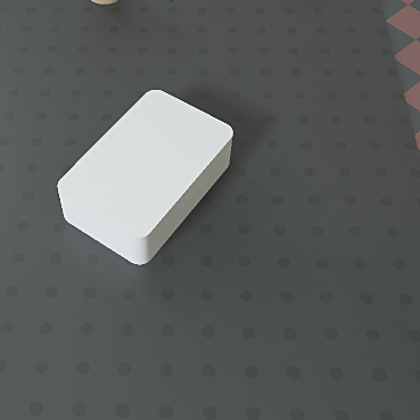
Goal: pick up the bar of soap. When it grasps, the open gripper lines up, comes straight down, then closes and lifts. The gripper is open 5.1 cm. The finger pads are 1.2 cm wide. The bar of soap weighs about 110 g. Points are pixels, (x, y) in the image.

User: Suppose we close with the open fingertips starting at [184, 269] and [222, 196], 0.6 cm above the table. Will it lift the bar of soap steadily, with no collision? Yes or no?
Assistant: No
